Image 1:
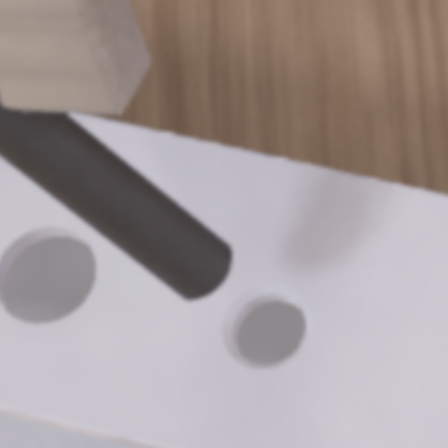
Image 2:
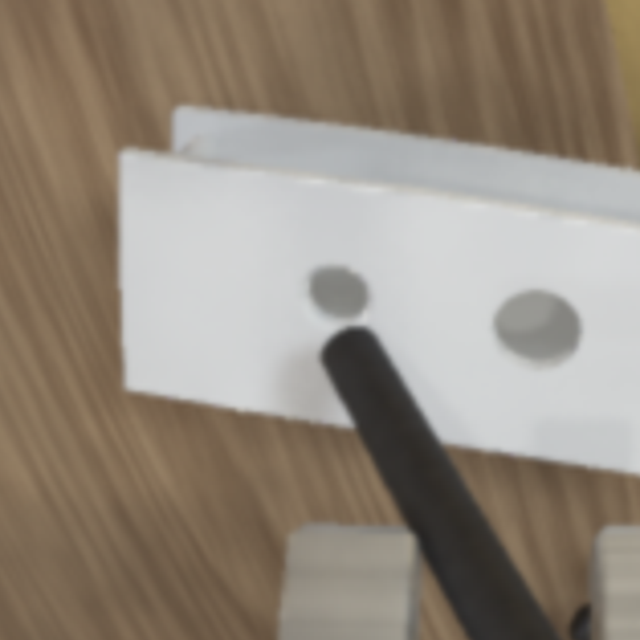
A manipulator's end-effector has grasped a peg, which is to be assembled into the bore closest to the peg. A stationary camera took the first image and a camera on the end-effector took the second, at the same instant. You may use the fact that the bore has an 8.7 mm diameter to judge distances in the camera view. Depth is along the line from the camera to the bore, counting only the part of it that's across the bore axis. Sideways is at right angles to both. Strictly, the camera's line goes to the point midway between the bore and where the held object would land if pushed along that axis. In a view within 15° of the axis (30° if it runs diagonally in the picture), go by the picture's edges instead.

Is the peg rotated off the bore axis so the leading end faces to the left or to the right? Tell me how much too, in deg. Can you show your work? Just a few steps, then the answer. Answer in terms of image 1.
Leading end at (211, 275)
30 mm back along its center line: (13, 118)
If it were straight, that would be at (122, 163)
The difference has a component of 133.2 px to the left
At about 9.46 px/mm, that's 133.2 / 9.46 = 14.1 mm
Its back end leans asin(14.1 / 30) = 28° that way, so its leading end points to the right
So: Right, 28 degrees
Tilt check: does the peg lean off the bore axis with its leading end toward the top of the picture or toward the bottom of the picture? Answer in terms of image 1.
Down
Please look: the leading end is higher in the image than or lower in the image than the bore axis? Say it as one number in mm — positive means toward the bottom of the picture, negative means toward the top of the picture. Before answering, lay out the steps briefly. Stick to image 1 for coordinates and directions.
Leading end at (211, 275), bore at (266, 326)
Gap along the axis ≈ 10.5 mm
Pushed straight in, it lands at (238, 310)
Its miss has a component of 17.2 px toward the top of the picture
Scale that way ≈ 8.1 px/mm
Offset = 17.2 / 8.1 = 2.1 mm
So: -2.1
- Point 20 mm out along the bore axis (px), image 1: (214, 259)
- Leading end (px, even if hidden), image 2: (347, 346)
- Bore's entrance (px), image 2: (335, 298)
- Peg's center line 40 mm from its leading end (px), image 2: (476, 575)
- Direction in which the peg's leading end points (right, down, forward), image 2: [-0.43, -0.61, 0.66]
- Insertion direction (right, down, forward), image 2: [0.07, -0.50, 0.87]
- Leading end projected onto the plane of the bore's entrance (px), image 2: (363, 310)
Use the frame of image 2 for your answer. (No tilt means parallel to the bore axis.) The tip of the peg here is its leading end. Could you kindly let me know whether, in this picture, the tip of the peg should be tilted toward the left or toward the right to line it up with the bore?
The tip should be tilted toward the right.
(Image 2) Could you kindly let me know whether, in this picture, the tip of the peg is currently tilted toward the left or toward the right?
The tip is tilted toward the left.
